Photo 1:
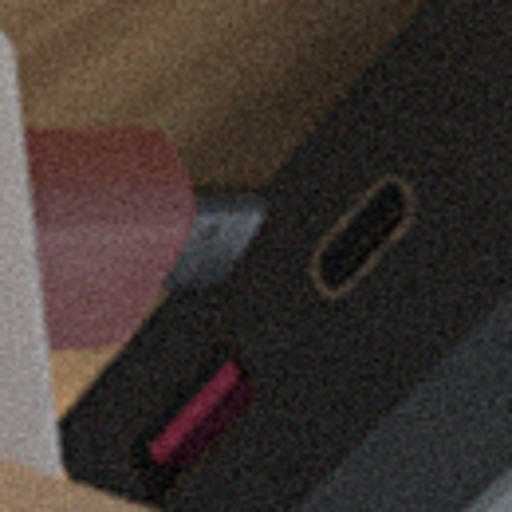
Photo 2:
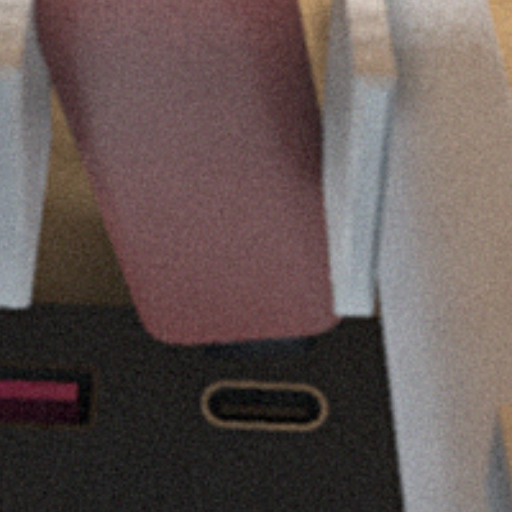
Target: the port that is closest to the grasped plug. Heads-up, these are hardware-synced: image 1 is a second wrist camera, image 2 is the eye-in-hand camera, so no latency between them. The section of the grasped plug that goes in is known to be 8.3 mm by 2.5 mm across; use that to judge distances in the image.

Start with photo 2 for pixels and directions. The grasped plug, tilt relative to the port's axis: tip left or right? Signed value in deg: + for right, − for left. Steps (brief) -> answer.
Tip at [260, 345]
30 mm back along its center line: [188, 88]
If it were straight, that would be at [285, 91]
The difference has a component of 97.6 px left
At about 16.98 px/mm, that's 97.6 / 16.98 = 5.7 mm
Its rear end leans asin(5.7 / 30) = 11° that way, so its tip points right
Answer: 11

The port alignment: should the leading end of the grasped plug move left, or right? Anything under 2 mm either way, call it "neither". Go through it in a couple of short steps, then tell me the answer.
Tip at [260, 345], port at [264, 405]
Gap along the axis ≈ 10.0 mm
Pushed straight in, it lands at [254, 409]
Its miss has a component of 9.3 px left
Scale that way ≈ 13.01 px/mm
Offset = 9.3 / 13.01 = 0.7 mm
Answer: neither

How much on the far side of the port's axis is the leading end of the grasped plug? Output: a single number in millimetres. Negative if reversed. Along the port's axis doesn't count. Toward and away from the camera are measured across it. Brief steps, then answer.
Photo 2: tip at [260, 345], port at [264, 405]
Photo 1: tip at [237, 235], port at [362, 237]
Let g be the gap along the axis, d the offset away from photo 2's camera, and s the offset to the right in photo 2
s ≈ -0.7 mm
In photo 2 it looks 4.3 mm out along the axis: 0.47 g + 0.89 d = 4.3
In photo 1 it looks 7.3 mm out along the axis: 0.71 g + 0.45 d - 0.54 s = 7.3
Solving: g = 10.1 mm, d = -0.5 mm
Answer: -0.5

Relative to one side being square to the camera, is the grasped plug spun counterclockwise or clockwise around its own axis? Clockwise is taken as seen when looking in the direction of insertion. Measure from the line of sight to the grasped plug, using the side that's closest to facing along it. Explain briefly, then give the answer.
Across its tip, its midline runs from [205, 349] to [317, 341]
Square to the camera, that would run from [206, 360] to [315, 330]
So it's rolled about 13° clockwise
Answer: clockwise

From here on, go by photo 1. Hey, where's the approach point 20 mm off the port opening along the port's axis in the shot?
[113, 207]

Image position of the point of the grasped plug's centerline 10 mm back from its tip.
[93, 240]

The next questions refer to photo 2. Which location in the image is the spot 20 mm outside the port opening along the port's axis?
[279, 268]

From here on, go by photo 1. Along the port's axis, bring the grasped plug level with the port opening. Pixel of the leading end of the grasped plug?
[358, 249]

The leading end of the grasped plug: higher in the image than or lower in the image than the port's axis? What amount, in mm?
lower, 0.8 mm

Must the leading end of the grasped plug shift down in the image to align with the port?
no
